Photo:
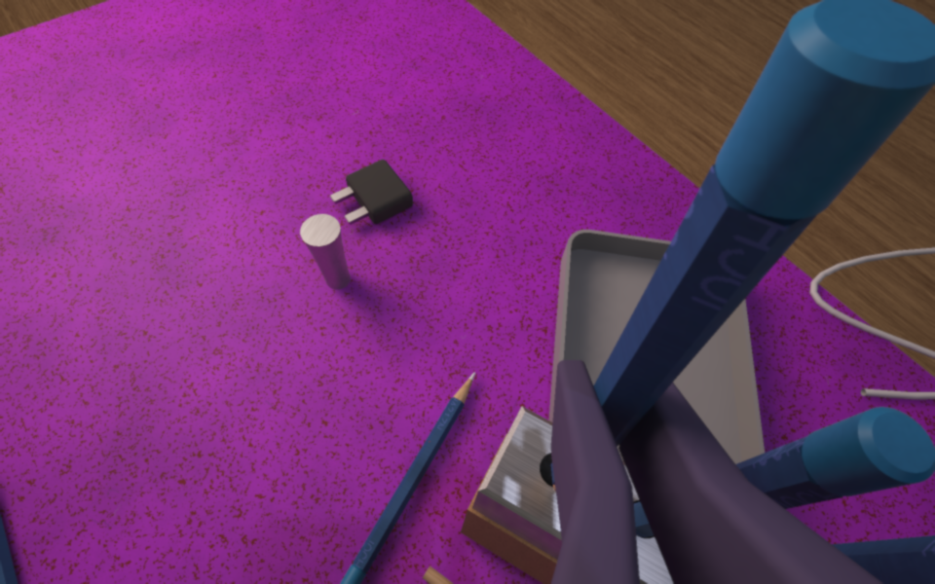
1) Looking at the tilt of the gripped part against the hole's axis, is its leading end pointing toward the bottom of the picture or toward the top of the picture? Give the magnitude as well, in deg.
Down, 3°
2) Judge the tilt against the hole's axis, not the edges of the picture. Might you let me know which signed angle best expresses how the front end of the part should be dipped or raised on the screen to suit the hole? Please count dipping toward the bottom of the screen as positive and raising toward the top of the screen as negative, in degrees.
-3°
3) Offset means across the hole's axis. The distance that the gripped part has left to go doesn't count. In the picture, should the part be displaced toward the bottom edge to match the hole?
No
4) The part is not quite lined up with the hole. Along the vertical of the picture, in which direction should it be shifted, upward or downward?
Upward
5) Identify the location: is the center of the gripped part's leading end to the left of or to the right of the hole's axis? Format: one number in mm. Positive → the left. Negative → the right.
1.1
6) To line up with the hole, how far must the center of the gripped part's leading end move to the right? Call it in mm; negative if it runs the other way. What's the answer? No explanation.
1.1
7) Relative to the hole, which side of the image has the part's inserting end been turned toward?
Right
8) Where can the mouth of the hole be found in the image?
(556, 469)
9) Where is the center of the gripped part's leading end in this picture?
(555, 491)
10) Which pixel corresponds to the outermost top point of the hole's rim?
(555, 452)
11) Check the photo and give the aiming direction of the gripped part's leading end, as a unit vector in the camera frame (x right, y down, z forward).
[0.00, 0.54, 0.84]
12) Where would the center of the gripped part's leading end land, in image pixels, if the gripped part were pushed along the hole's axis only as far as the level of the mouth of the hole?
(554, 492)
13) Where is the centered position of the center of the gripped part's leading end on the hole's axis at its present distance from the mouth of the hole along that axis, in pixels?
(557, 468)
